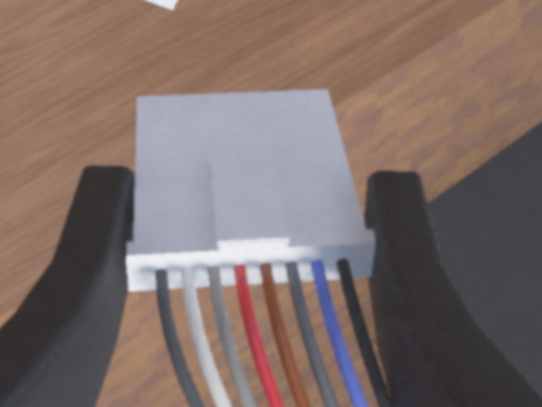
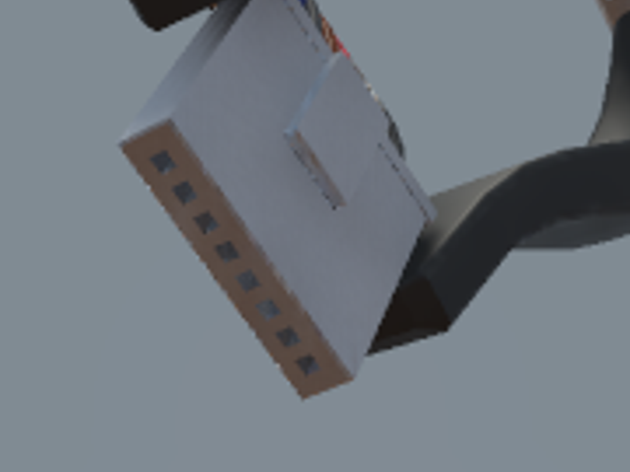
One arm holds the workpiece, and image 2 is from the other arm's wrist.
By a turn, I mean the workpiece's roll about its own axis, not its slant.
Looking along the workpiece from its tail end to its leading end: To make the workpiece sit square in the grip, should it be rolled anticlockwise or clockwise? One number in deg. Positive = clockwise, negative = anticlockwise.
-1.6
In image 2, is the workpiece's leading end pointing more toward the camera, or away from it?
toward
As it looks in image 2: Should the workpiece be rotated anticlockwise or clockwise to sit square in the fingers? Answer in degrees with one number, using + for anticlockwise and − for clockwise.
-1.6
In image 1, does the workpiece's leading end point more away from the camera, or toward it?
away
